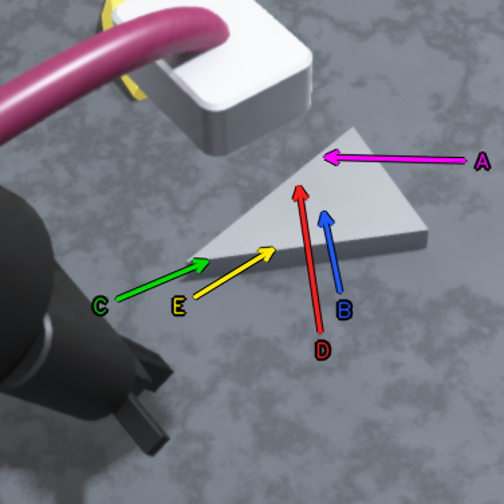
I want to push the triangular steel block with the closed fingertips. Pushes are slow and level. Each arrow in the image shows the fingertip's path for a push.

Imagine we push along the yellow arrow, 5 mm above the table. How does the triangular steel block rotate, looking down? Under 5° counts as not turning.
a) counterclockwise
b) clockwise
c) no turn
b
